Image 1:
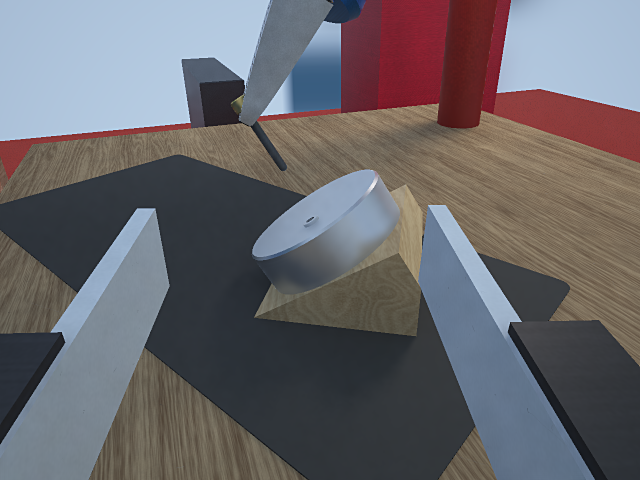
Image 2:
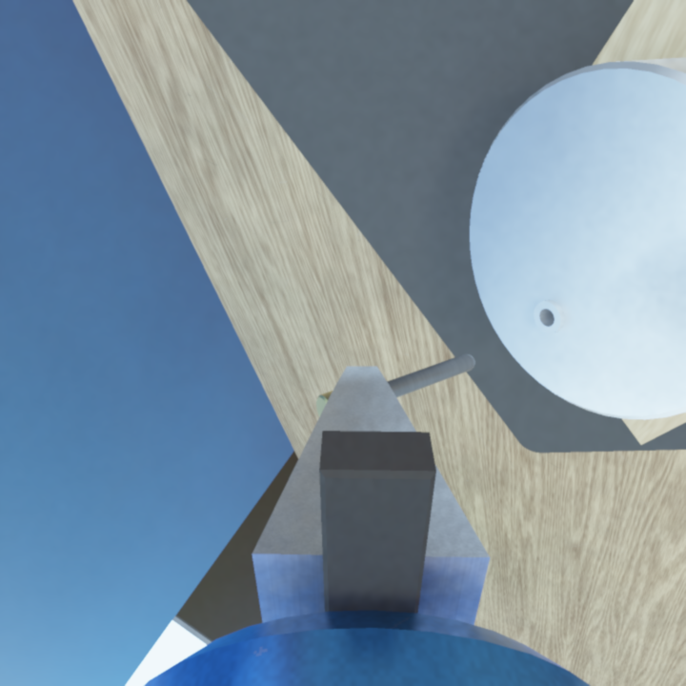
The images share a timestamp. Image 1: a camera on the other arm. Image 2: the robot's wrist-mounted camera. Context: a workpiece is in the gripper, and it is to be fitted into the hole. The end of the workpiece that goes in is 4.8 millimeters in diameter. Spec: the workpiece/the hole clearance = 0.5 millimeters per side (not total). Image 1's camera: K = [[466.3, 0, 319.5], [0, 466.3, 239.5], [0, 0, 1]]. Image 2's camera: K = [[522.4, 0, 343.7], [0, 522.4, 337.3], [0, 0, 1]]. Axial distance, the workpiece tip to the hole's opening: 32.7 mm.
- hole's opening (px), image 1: (310, 219)
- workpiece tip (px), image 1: (285, 170)
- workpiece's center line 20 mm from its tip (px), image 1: (265, 140)
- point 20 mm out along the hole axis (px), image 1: (291, 192)
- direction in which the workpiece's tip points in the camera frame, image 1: [0.54, 0.79, 0.30]
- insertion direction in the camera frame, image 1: [0.54, 0.79, 0.30]
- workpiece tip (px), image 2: (472, 360)
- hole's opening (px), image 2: (546, 317)
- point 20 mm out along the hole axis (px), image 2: (497, 334)
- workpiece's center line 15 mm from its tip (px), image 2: (429, 376)
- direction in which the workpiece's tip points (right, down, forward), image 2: [0.87, -0.26, 0.41]
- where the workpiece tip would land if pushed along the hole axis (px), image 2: (555, 330)
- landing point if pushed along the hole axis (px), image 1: (316, 216)

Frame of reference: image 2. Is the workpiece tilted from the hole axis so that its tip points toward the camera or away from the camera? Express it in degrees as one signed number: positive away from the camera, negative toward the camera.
-0.1
